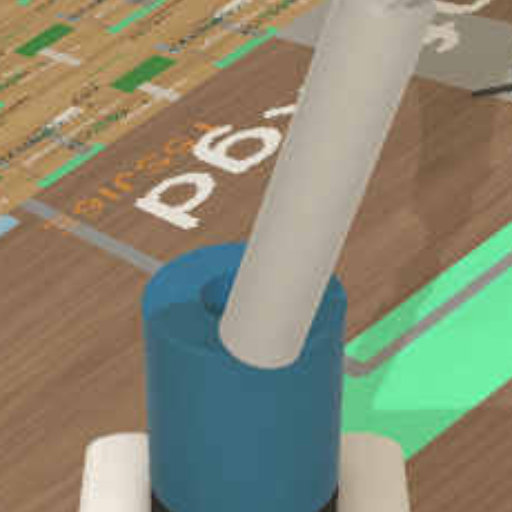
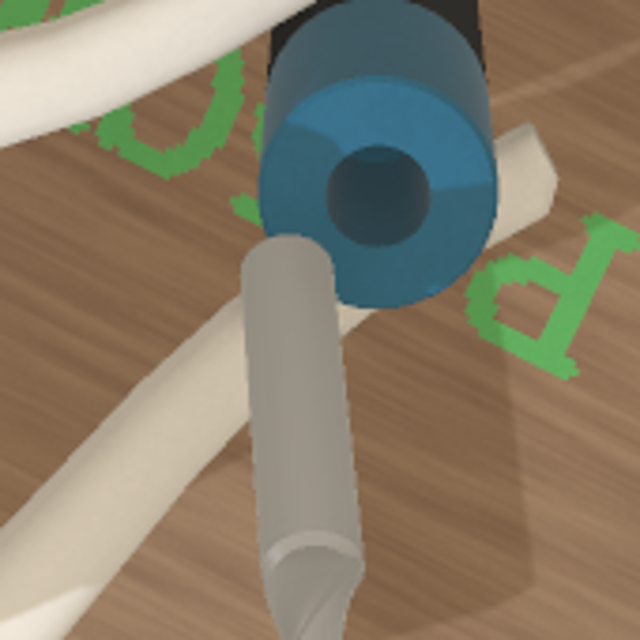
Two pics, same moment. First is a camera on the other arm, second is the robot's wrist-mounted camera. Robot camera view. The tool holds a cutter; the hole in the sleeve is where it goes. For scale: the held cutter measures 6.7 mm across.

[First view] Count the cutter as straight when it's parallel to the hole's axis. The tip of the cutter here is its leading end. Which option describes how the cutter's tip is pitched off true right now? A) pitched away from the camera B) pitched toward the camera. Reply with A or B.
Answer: A
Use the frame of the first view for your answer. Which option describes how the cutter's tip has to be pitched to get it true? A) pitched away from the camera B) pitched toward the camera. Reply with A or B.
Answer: B
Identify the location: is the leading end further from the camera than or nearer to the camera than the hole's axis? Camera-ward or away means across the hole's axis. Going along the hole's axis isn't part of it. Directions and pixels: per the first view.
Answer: Nearer
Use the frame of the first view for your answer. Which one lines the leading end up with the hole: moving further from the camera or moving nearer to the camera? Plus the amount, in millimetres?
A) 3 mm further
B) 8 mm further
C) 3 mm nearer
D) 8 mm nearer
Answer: B
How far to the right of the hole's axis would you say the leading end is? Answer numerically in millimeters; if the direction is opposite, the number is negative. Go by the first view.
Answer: 1
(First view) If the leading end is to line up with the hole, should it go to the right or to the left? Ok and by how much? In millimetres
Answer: Left, 1 mm
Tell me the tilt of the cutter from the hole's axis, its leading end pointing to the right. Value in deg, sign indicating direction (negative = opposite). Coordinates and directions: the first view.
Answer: -16
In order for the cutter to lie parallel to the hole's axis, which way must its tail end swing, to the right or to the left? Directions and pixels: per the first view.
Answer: Left
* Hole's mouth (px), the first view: (244, 295)
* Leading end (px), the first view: (257, 345)
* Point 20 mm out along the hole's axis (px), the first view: (244, 75)
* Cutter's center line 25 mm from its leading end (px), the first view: (357, 78)
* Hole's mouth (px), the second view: (378, 196)
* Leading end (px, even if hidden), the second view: (286, 268)
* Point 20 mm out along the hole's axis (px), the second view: (379, 303)
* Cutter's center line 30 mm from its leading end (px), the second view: (311, 551)
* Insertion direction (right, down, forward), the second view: [0.01, -0.55, 0.84]
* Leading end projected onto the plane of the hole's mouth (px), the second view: (286, 263)
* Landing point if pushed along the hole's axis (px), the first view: (257, 354)
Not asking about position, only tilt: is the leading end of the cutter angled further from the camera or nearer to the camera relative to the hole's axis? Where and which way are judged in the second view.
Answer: Nearer
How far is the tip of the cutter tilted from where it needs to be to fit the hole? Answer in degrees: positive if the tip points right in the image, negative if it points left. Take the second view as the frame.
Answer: -4°
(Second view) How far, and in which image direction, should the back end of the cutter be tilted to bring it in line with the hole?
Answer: 4° to the left
